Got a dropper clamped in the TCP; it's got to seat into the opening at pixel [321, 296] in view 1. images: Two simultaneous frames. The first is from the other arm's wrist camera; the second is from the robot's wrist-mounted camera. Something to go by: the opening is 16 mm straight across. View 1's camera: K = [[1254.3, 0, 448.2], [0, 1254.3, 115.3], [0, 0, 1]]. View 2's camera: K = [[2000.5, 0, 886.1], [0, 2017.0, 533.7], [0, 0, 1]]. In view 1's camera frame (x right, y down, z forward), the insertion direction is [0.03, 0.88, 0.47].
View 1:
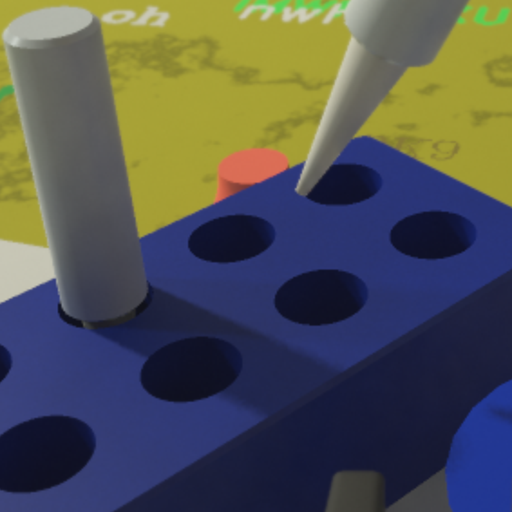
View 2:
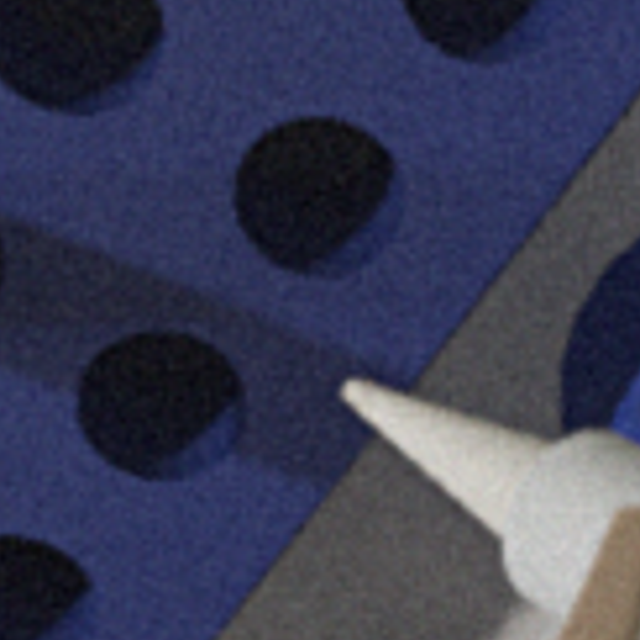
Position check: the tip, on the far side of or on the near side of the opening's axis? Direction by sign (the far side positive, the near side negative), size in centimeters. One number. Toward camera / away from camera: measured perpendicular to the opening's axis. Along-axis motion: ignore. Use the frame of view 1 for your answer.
-0.9
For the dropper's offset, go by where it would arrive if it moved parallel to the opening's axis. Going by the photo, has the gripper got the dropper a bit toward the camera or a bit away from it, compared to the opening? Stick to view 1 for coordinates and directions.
A bit toward the camera, 9 mm.
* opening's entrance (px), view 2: (319,198)
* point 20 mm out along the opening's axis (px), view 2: (328,264)
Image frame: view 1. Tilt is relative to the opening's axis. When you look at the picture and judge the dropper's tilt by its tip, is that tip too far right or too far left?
The tip is too far left.
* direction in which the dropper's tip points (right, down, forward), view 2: [-0.72, -0.36, 0.60]
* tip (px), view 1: (301,191)
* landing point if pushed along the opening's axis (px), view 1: (316,330)
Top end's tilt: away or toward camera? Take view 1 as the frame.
toward
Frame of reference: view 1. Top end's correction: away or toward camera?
away
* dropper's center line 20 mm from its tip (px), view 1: (357,93)
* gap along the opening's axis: 2.6 cm
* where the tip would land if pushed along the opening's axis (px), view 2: (339,290)
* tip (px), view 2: (353,390)
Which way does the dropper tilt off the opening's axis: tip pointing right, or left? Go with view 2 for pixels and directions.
left
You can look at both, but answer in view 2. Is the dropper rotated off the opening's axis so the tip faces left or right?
left
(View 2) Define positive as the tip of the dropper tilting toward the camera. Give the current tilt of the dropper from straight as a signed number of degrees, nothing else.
3
